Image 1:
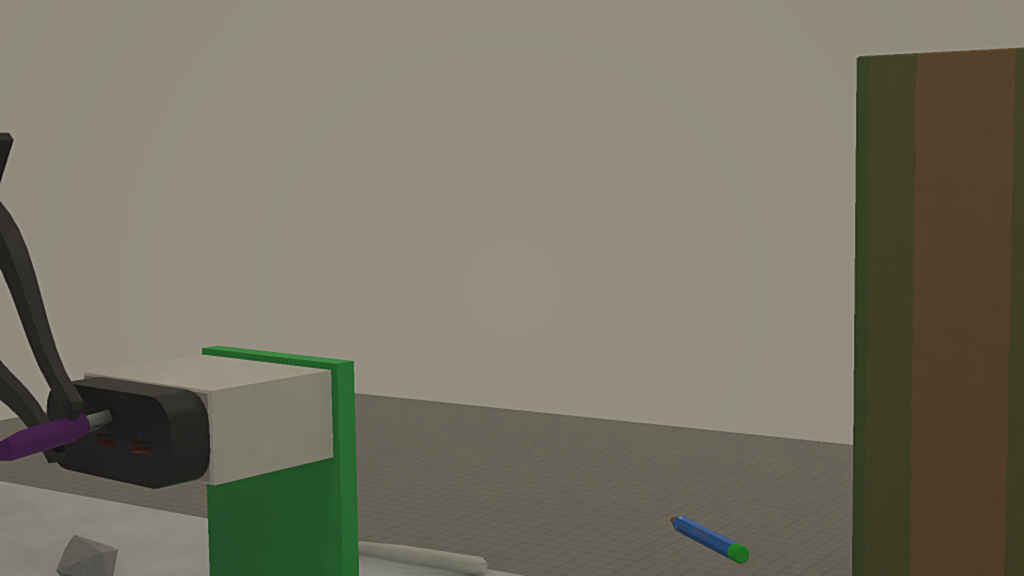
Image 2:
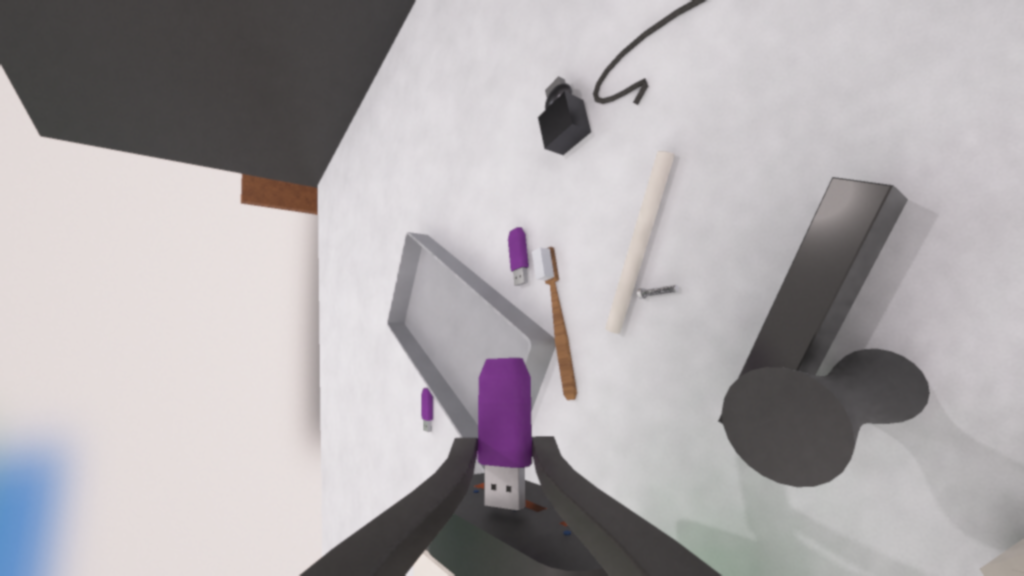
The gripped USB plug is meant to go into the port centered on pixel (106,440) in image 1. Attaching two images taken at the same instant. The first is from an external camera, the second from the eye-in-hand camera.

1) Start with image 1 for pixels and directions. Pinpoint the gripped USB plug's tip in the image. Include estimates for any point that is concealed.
(103, 419)
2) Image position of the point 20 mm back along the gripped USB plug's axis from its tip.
(59, 432)
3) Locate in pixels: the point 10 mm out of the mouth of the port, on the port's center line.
(83, 444)
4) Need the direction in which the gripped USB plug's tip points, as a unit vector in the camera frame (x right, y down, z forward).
[0.59, -0.17, 0.79]
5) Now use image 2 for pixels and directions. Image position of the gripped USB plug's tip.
(504, 506)
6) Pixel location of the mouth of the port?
(528, 505)
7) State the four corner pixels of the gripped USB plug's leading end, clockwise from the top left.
(484, 506), (491, 502), (525, 507), (519, 511)
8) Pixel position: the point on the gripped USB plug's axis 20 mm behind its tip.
(504, 437)
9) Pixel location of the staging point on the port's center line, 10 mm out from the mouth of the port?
(526, 471)
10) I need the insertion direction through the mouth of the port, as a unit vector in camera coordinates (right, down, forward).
[0.05, 0.99, -0.13]
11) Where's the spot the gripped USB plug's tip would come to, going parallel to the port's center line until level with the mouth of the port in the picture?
(505, 512)
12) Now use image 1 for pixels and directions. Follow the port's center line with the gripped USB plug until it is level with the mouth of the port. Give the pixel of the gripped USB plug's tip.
(106, 419)
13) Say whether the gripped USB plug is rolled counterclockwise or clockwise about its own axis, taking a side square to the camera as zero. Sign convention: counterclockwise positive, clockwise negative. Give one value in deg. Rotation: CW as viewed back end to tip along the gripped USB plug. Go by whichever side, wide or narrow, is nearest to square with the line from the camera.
+9
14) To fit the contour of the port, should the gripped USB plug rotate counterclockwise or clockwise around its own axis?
Clockwise
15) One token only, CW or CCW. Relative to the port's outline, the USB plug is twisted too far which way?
CCW
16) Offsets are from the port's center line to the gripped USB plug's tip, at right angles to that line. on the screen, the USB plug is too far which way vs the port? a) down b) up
b
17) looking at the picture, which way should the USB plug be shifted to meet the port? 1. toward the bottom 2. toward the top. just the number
1
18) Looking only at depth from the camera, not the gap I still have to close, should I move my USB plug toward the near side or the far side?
Toward the far side.
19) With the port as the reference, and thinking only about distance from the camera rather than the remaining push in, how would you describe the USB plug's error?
Closer to the camera than the target
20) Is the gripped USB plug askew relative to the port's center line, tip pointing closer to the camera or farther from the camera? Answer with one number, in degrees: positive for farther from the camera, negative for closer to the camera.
+1
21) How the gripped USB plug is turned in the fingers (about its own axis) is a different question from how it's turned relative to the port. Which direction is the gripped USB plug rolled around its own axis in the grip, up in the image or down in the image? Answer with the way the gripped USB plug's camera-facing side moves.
Down
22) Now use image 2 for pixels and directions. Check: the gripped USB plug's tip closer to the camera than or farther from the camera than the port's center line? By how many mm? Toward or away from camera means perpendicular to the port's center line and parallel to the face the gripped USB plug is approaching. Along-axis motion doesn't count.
4 mm closer
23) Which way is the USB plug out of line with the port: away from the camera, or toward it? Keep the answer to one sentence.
It is out of line toward the camera.
